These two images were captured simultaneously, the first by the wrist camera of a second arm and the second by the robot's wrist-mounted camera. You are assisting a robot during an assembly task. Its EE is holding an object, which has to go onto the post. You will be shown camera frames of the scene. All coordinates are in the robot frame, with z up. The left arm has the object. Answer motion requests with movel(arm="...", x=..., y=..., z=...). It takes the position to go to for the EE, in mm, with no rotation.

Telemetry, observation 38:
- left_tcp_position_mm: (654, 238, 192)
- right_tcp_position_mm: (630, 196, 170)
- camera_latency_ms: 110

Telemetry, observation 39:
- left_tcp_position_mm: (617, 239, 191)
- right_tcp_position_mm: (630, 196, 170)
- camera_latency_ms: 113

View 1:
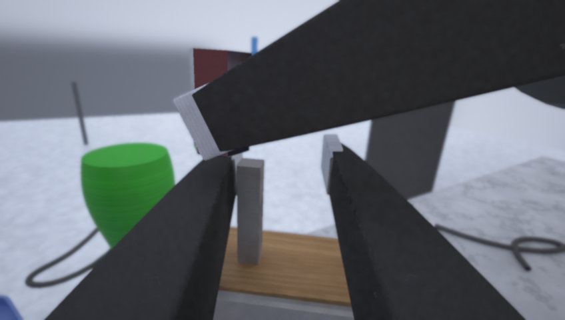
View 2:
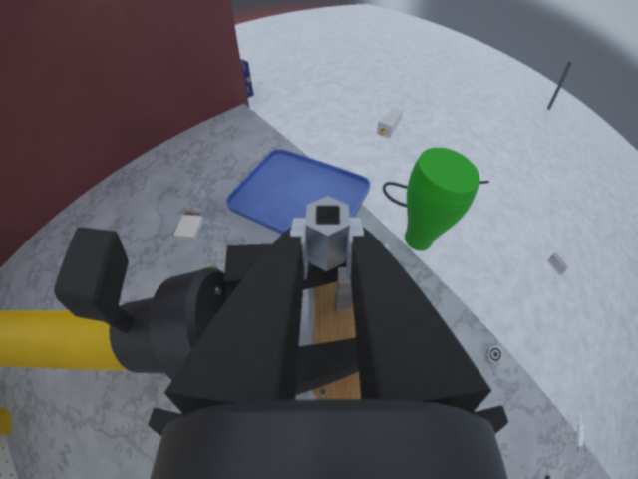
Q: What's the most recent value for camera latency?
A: 113 ms
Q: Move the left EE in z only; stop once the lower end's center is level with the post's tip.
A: movel(arm="left", x=617, y=239, z=183)
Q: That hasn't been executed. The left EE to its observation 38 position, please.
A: movel(arm="left", x=654, y=238, z=192)
